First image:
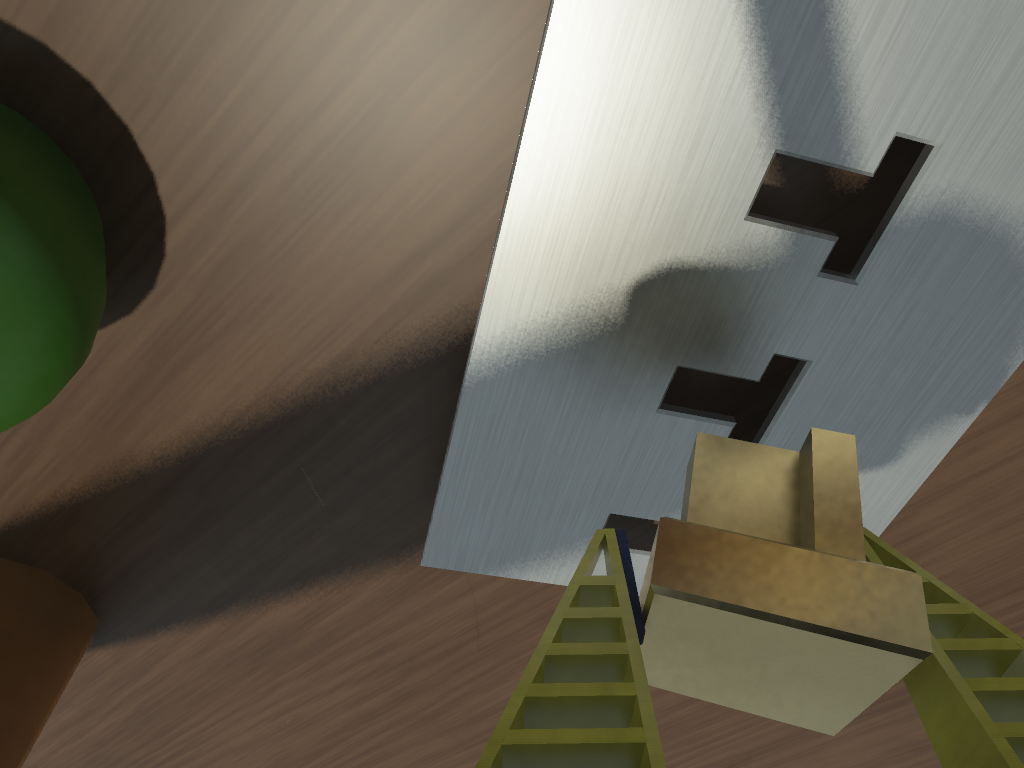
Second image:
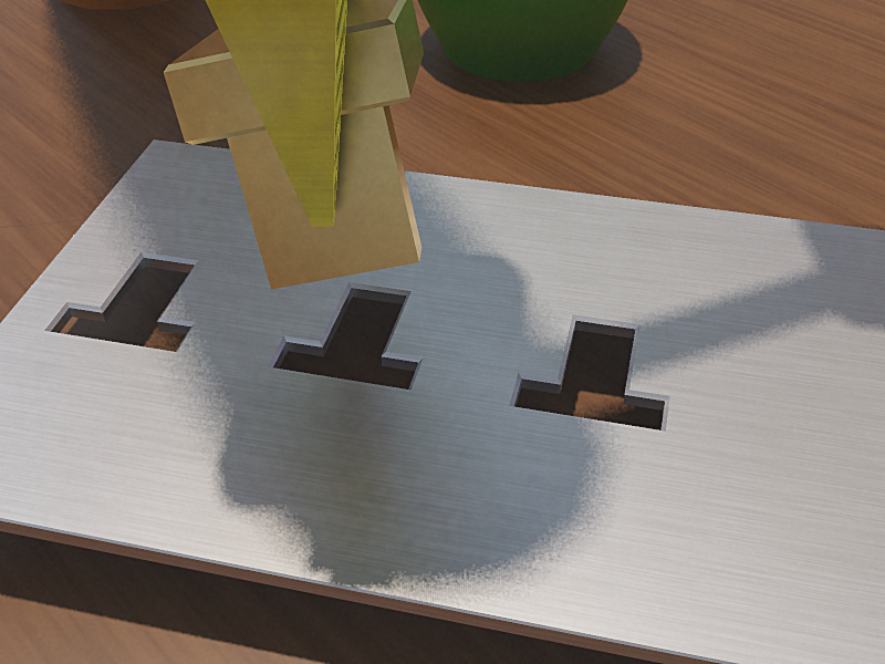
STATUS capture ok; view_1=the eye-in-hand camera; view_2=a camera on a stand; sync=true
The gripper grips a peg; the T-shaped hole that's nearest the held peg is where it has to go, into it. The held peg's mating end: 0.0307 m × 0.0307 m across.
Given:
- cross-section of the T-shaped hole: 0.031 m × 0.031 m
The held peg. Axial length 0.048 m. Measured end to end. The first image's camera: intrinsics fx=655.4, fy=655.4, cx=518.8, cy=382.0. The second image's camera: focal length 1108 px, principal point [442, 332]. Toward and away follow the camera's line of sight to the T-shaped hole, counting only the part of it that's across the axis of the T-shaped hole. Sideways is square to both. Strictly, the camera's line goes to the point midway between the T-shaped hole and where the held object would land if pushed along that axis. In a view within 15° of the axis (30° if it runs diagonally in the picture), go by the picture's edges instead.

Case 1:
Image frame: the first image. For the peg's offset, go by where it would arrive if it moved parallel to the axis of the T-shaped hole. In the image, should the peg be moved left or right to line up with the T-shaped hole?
Left

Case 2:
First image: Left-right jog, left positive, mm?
1.3 mm

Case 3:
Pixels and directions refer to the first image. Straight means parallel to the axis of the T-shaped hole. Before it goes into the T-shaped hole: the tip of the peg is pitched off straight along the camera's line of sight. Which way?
Toward the lens

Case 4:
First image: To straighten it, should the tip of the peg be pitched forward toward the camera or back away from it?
The tip should be pitched back away from the camera.

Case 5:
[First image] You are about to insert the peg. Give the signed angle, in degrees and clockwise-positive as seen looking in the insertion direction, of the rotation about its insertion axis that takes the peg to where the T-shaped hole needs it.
+13°

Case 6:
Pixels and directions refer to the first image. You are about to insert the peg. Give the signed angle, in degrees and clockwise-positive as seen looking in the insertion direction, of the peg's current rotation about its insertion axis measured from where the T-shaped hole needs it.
-13°

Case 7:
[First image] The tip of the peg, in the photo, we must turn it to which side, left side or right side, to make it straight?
left
